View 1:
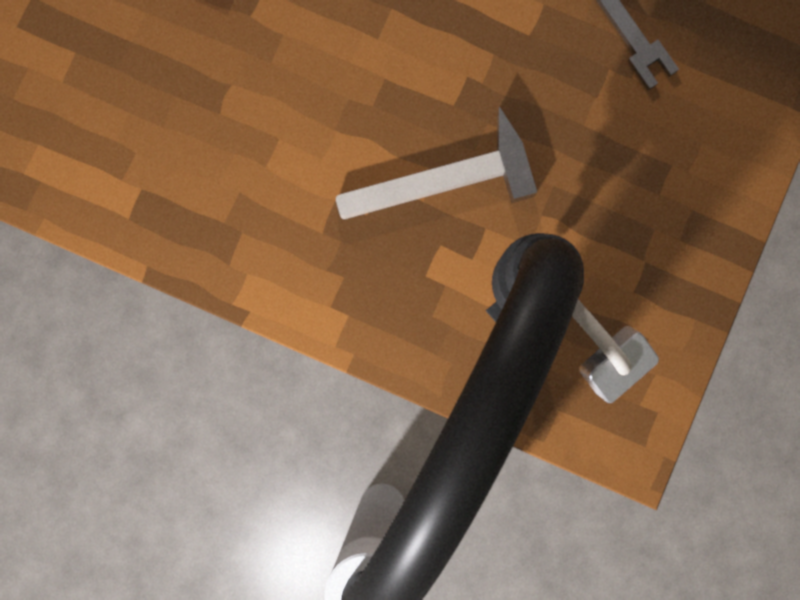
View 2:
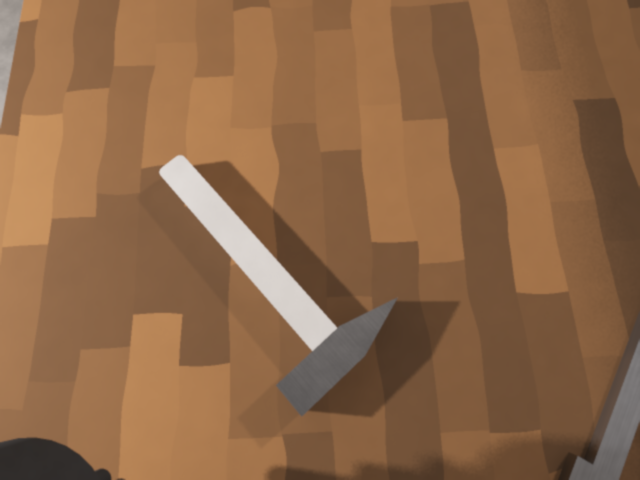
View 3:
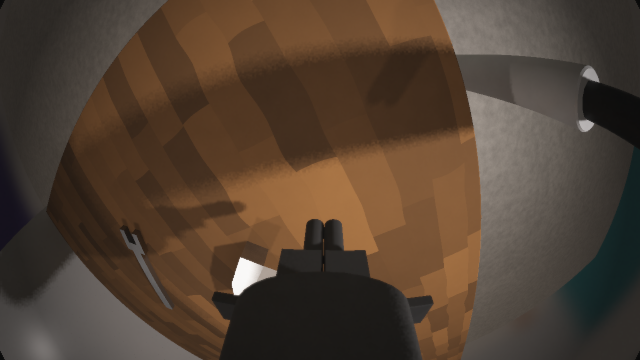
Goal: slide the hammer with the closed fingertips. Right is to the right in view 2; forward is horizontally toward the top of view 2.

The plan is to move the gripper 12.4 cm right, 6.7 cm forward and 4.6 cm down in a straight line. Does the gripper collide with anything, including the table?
Yes
